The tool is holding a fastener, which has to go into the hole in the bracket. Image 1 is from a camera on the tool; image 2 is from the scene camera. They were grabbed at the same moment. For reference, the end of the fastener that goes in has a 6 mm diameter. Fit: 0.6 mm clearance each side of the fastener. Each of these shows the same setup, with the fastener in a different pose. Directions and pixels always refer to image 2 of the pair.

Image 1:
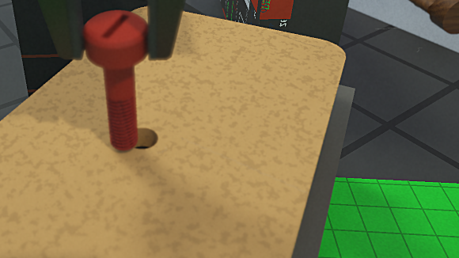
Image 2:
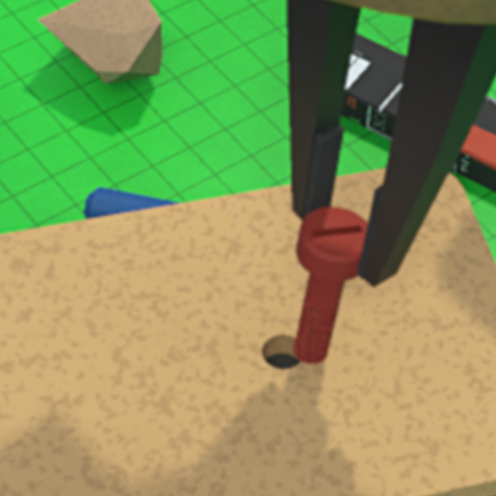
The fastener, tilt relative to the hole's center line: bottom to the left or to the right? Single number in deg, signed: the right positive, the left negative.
-5

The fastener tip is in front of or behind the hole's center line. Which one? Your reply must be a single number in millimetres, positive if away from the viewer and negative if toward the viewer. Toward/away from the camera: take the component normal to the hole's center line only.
-0.7

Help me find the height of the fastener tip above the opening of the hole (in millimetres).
1.7 mm

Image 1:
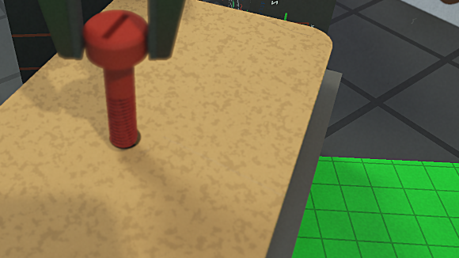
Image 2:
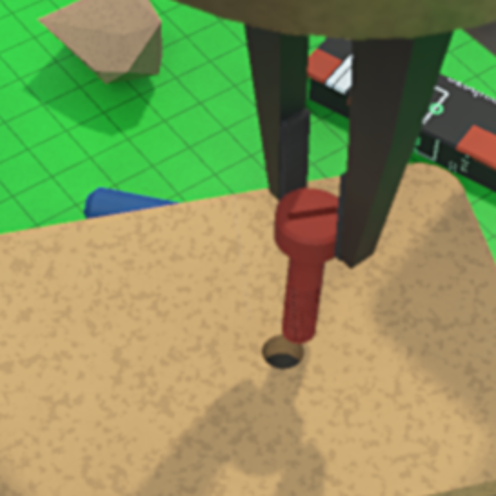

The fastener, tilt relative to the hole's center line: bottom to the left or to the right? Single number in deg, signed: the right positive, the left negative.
-2

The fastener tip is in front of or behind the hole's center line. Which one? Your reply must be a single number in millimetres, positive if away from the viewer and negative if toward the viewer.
+2.2

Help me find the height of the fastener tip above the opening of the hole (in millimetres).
3.3 mm

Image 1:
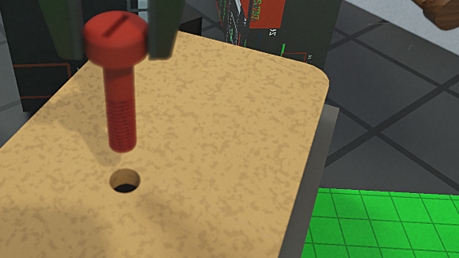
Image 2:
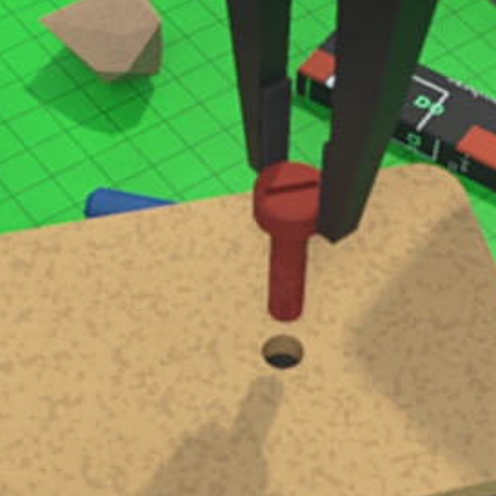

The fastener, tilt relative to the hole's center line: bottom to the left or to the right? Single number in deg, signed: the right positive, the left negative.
0

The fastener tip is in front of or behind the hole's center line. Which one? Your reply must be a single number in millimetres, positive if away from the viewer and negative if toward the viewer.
0.0

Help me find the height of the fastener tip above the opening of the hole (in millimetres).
12.0 mm

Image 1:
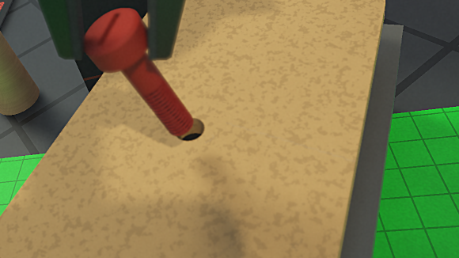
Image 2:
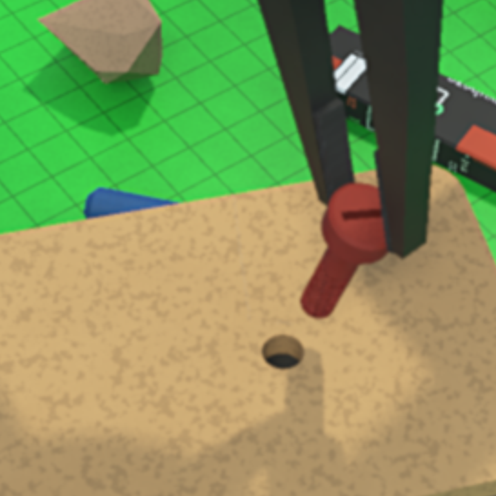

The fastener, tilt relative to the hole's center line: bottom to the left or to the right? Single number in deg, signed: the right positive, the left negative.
-12

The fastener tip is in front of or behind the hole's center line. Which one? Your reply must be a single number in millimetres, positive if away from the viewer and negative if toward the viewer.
+4.1

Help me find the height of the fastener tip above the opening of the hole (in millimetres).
8.6 mm

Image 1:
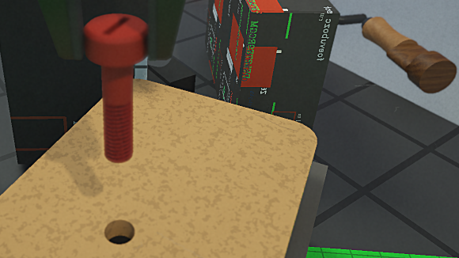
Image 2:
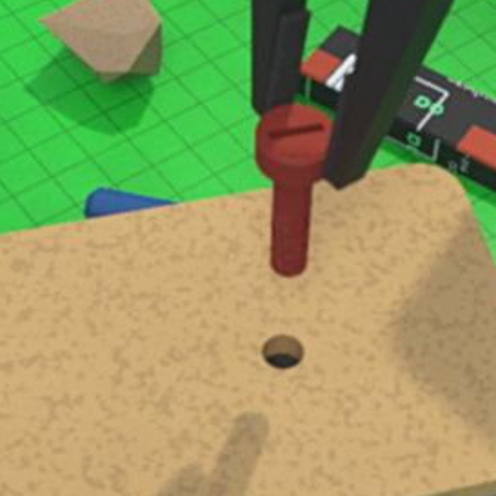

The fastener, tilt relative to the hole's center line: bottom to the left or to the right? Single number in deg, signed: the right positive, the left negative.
0

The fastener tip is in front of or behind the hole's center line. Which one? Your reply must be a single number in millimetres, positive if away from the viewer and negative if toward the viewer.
+0.2

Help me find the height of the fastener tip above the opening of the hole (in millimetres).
23.4 mm

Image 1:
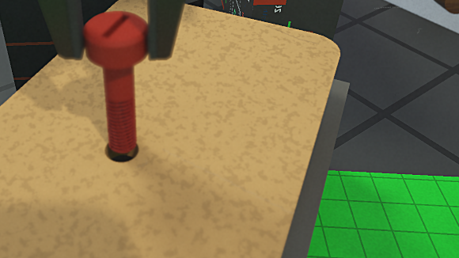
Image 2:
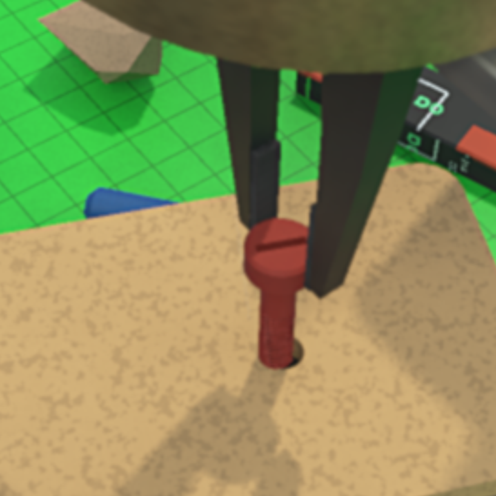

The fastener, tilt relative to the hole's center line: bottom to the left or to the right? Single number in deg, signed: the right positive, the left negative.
0

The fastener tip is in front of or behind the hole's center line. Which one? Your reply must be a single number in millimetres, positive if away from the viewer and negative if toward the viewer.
-1.0

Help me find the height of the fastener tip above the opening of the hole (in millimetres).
0.2 mm
